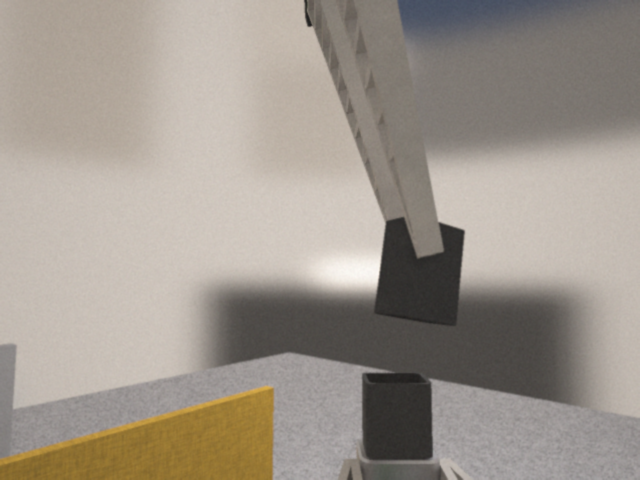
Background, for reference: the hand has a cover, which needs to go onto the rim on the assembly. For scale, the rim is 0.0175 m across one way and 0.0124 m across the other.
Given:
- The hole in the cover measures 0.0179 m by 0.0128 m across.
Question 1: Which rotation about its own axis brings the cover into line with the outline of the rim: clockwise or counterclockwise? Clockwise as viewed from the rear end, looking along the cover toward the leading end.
Clockwise
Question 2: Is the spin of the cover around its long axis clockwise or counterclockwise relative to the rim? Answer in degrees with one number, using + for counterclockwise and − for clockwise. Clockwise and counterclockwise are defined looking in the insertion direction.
26
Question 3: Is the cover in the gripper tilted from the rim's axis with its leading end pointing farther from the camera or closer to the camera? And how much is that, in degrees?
Closer, 8 deg
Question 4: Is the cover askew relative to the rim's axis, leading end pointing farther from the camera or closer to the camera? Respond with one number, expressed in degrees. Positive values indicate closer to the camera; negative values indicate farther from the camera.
8
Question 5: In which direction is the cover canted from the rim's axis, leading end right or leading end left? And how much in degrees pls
Left, 7 deg
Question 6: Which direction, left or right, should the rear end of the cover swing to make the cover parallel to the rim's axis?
Left
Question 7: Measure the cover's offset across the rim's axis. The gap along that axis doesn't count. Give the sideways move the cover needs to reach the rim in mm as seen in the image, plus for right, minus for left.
-5 mm
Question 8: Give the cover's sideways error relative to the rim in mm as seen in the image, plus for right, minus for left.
+5 mm
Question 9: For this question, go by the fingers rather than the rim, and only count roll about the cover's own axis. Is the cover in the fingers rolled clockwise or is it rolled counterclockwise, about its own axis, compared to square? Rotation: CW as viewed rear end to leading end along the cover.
Counterclockwise
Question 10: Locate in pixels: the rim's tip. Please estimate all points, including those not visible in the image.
(395, 377)
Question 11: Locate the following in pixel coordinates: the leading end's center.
(414, 319)
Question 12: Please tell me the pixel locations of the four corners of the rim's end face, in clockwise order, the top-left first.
(361, 372), (421, 372), (433, 384), (365, 384)
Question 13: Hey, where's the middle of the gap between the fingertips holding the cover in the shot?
(420, 259)
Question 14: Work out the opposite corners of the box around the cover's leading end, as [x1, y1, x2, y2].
[369, 312, 461, 327]
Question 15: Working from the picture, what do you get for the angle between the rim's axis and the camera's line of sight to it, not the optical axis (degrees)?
76 deg
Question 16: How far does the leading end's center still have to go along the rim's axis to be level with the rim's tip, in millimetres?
16 mm
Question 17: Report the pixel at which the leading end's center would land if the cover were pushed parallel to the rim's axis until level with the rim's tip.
(415, 378)
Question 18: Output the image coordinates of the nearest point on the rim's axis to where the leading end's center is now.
(394, 319)
